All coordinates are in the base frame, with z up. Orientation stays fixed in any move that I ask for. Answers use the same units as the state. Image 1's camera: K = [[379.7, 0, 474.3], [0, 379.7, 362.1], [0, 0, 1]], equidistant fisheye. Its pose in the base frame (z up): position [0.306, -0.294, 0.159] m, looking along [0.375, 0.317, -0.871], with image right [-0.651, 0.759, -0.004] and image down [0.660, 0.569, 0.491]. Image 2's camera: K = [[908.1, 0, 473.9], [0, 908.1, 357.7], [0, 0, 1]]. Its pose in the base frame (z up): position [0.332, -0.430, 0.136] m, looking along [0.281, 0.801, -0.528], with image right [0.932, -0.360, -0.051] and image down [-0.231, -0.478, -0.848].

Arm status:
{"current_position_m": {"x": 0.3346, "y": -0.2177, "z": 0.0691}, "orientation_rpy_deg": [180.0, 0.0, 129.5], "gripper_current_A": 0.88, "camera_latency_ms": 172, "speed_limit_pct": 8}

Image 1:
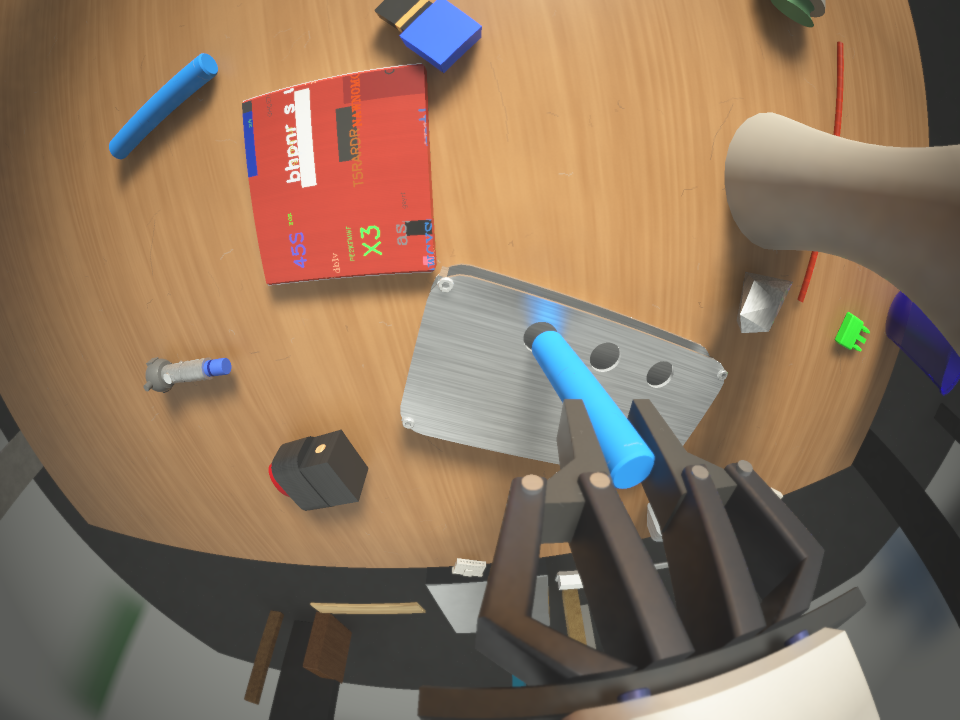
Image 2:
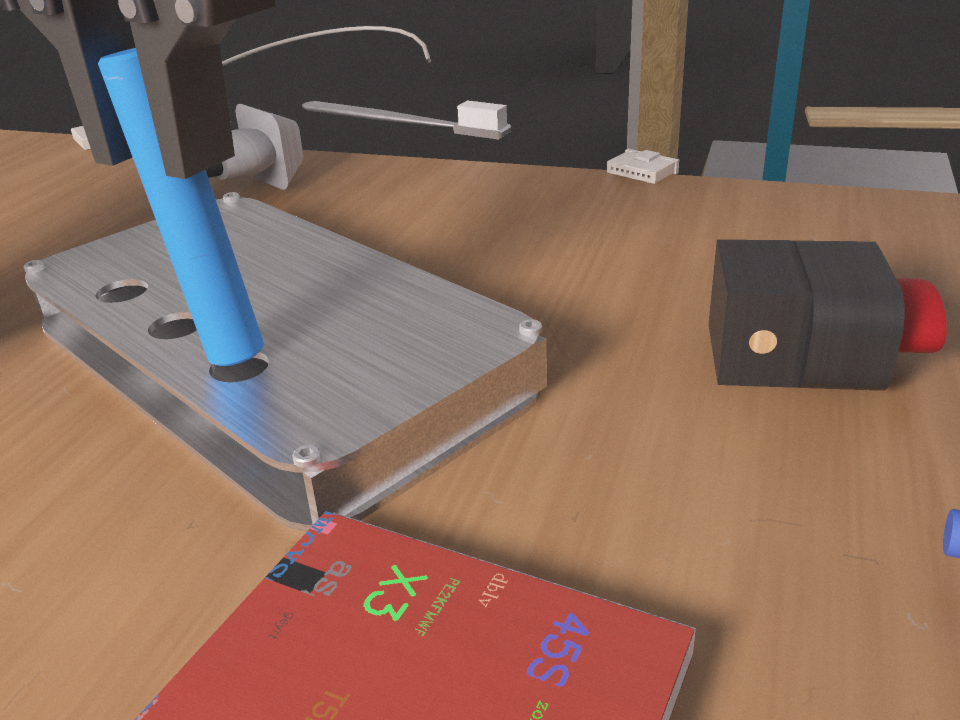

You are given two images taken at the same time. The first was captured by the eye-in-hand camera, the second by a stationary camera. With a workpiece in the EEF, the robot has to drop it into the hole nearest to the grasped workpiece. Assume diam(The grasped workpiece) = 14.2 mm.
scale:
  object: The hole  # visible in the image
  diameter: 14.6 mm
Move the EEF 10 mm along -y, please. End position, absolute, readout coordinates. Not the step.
{"x": 0.3346, "y": -0.2277, "z": 0.0691}
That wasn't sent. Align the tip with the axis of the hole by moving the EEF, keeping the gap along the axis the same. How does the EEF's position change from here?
{"x": -0.0004, "y": -0.0040, "z": 0.0000}
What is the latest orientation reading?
[180.0, 0.0, 129.5]
